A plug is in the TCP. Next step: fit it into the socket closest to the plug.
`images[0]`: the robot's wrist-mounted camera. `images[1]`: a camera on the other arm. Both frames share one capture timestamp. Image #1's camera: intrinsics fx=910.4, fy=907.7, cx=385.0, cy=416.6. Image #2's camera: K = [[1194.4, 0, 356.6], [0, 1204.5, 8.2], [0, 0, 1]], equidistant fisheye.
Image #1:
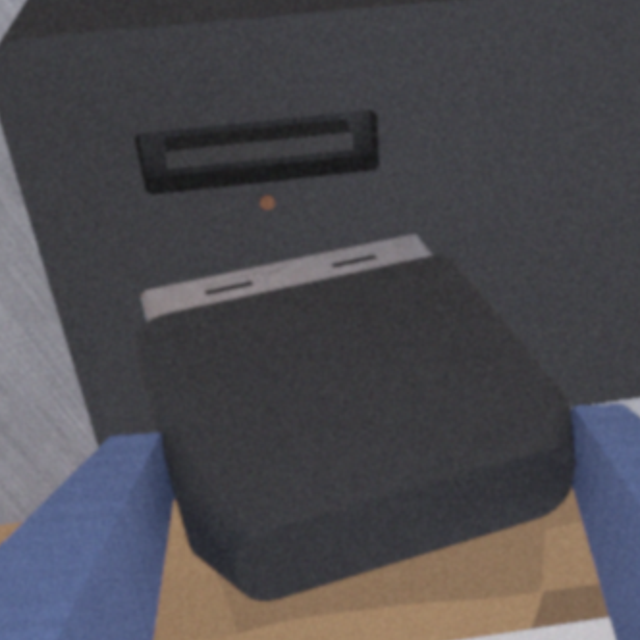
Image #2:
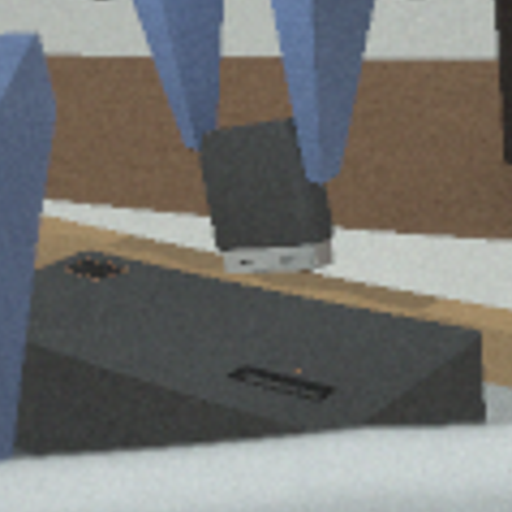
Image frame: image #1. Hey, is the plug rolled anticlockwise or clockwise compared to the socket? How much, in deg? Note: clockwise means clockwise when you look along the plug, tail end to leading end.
1° clockwise
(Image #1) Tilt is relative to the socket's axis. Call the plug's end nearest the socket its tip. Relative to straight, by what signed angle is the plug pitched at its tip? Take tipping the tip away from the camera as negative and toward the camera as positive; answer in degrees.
+6°
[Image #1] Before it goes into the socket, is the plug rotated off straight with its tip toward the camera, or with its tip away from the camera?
It's rotated with its tip toward the camera.
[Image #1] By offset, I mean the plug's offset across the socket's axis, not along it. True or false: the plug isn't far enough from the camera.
False
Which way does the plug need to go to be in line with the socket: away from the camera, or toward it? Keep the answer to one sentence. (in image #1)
It needs to go toward the camera.
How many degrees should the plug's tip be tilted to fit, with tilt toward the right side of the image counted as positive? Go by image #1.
11°
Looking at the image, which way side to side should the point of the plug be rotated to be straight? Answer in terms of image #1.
Right
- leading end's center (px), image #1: (287, 290)
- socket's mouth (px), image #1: (260, 152)
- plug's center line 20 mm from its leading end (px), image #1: (347, 399)
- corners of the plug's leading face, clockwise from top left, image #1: (139, 290), (418, 232), (417, 290), (153, 350)
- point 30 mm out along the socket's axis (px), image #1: (278, 251)
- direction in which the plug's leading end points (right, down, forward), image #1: [-0.36, -0.62, 0.70]
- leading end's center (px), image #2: (279, 268)
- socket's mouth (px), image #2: (280, 383)
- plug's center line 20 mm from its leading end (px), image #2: (264, 191)
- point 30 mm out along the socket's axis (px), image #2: (268, 274)
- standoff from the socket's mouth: 29.8 mm
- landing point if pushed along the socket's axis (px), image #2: (291, 375)
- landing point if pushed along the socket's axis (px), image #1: (269, 187)
